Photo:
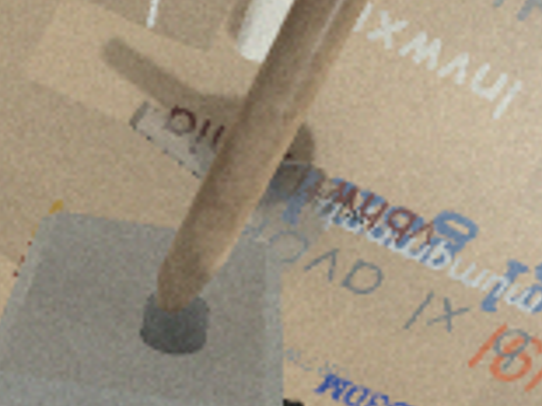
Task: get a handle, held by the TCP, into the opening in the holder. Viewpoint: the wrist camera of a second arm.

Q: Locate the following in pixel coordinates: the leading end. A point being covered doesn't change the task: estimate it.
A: (176, 295)
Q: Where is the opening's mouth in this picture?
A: (175, 320)
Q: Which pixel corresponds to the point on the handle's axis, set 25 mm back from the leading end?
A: (288, 83)
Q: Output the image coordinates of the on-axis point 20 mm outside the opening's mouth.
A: (204, 127)
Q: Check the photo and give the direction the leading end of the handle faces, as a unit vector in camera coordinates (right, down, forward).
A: [-0.35, 0.70, 0.63]
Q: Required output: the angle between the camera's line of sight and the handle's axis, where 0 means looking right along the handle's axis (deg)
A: 51.2 degrees
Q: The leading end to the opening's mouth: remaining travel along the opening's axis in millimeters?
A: 2.8 mm
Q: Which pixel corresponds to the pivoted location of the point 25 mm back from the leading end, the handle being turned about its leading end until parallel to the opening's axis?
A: (214, 42)
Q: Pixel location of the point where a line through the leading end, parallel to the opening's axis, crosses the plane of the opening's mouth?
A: (172, 319)
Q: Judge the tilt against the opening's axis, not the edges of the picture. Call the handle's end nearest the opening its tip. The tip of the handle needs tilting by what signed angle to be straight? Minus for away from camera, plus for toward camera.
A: +9.6°
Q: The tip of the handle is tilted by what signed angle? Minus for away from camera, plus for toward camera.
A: -9.6°
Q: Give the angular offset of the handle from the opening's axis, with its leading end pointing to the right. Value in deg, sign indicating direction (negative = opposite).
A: -15.0
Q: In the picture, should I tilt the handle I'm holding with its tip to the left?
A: No
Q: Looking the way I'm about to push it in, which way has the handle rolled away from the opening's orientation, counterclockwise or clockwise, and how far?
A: Clockwise, 19.9°.
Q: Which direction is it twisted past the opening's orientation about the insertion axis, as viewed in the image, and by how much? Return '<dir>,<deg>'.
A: clockwise,19.9
